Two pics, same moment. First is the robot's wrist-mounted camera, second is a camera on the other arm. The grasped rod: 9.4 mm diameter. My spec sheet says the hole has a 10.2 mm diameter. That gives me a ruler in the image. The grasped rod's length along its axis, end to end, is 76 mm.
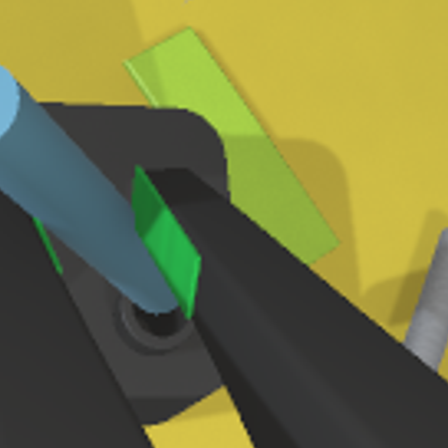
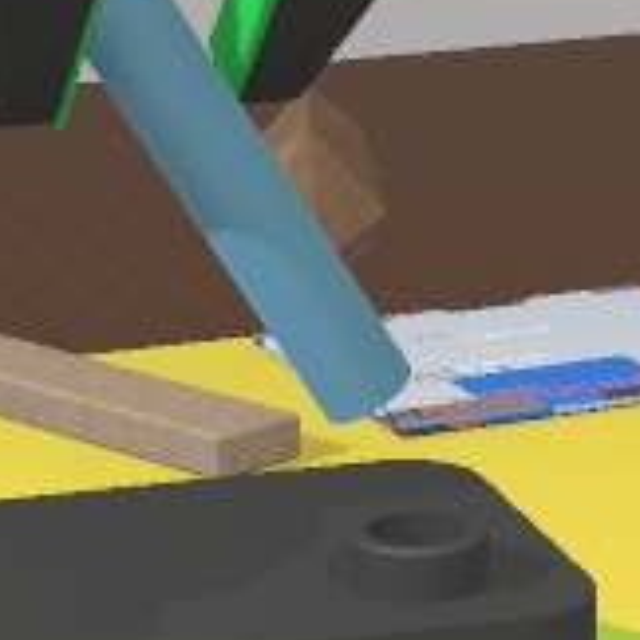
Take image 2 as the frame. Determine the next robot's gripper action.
Swing the grasped rod's back end 29 deg to the right and 11 deg away from the viewer, pivoting on its tip. Move the grasped rod 4 mm to the right and 2 mm away from the viewer. Then push it straight in.
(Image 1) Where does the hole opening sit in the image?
(161, 307)
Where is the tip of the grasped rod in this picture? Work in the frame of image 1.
(159, 283)
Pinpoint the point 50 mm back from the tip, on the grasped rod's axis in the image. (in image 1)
(59, 185)
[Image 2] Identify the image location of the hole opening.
(417, 528)
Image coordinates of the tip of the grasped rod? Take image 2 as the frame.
(368, 392)
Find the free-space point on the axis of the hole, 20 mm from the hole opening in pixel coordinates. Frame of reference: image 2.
(414, 329)
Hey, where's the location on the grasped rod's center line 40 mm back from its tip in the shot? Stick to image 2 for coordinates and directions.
(144, 51)
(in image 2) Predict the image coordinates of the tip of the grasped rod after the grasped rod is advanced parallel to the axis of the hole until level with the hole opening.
(371, 534)
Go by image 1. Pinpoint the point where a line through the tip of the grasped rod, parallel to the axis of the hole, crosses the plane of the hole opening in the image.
(134, 309)
